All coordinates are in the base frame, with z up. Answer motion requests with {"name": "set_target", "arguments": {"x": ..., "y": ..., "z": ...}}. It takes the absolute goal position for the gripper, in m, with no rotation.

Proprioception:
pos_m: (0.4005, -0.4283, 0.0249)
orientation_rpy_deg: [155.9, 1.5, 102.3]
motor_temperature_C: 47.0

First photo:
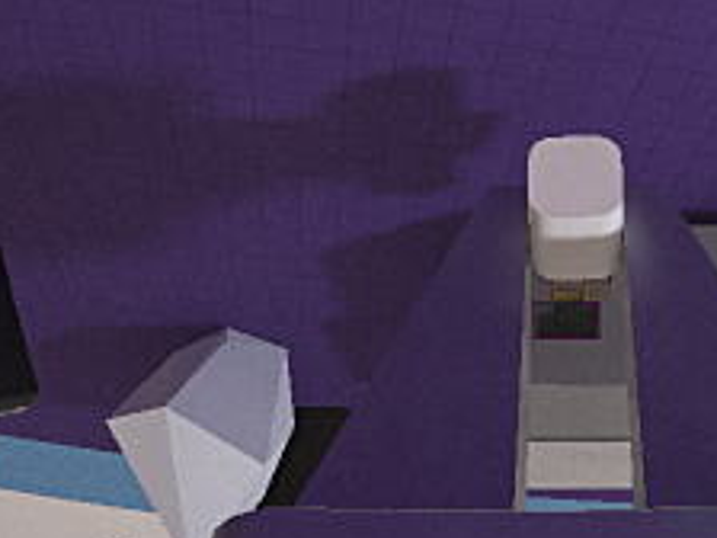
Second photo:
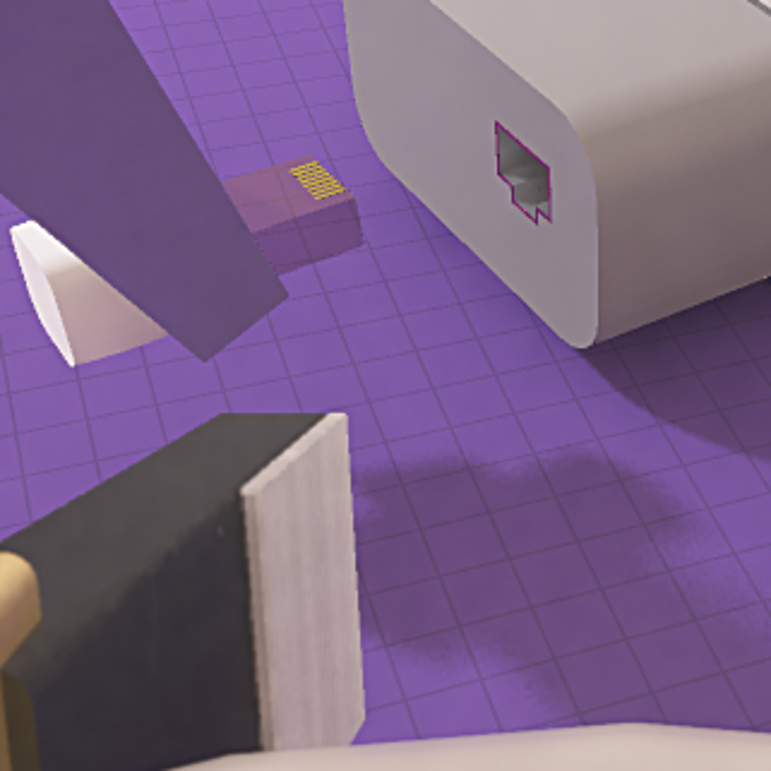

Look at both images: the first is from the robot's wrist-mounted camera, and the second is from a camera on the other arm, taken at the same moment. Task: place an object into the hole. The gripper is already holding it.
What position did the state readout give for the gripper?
(0.4005, -0.4283, 0.0249)

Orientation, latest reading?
[155.9, 1.5, 102.3]
